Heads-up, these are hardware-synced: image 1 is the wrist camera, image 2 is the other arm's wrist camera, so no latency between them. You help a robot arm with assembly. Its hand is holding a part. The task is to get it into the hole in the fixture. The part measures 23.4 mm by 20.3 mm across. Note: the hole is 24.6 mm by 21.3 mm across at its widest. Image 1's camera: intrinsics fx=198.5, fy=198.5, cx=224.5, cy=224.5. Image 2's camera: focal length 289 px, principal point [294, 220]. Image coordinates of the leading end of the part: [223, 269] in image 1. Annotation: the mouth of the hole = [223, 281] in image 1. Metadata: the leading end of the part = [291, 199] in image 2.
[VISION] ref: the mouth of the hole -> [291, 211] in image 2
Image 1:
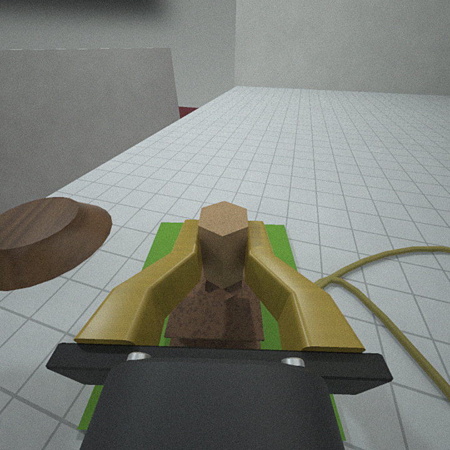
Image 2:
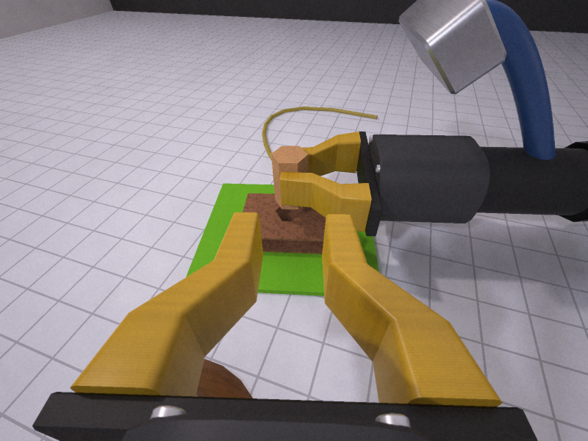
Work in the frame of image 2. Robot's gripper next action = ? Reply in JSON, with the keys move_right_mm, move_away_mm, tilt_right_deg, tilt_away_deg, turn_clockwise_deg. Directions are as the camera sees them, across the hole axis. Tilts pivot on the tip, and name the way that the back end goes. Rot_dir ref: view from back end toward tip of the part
{"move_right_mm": 0.1, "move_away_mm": 0.0, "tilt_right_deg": 0, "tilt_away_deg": 0, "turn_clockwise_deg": 0}
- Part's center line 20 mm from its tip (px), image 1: [223, 245]
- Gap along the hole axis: 11.5 mm
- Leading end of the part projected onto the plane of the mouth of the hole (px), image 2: [291, 211]
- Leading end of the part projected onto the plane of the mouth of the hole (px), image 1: [223, 281]
